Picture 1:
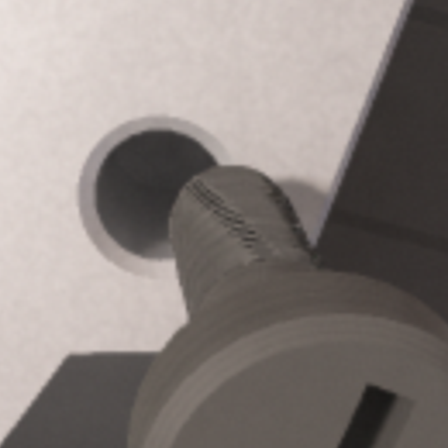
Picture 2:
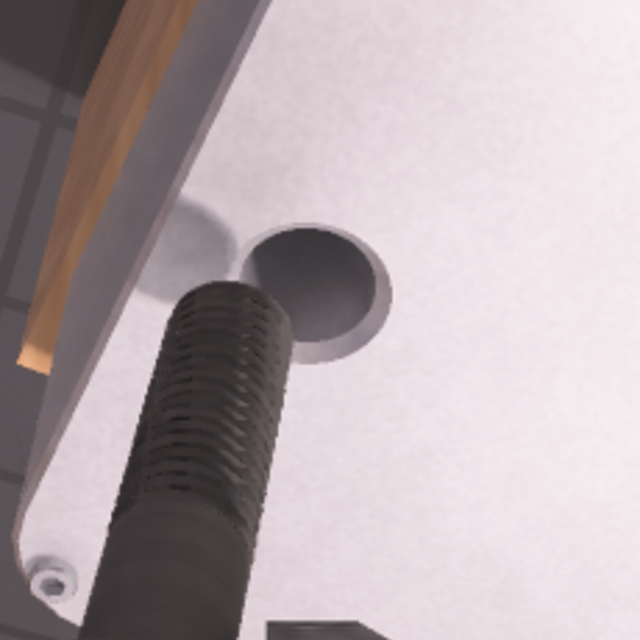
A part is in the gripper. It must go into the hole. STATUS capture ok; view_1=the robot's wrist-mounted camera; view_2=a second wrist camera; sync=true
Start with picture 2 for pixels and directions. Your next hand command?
Tilt the part's tail end 4° to the right and 2° further from the camera, pivoting on its tip. Shift the part 0.57 cm to the right and 0.06 cm further from the camera. Then slide it straight in.
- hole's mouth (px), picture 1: (160,198)
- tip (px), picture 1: (231,224)
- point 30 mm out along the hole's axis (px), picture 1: (151,287)
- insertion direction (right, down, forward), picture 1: [-0.07, -0.34, 0.94]
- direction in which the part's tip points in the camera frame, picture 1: [-0.13, -0.38, 0.91]
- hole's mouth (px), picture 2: (306,295)
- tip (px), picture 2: (230,332)
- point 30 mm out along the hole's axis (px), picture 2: (293,541)
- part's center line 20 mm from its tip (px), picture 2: (194,487)
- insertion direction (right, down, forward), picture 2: [0.07, -0.57, 0.82]
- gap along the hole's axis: 0.69 cm
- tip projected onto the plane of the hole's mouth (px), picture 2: (236,283)
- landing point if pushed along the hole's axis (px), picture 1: (229,207)

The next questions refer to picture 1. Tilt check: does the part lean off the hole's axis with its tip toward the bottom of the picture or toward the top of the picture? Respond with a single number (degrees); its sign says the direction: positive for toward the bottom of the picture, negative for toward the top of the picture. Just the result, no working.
-2

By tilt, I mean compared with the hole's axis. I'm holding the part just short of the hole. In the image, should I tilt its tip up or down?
Down

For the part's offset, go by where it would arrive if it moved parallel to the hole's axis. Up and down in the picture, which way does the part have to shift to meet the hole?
Up

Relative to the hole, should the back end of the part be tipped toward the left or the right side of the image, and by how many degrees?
Toward the left side, 4 degrees
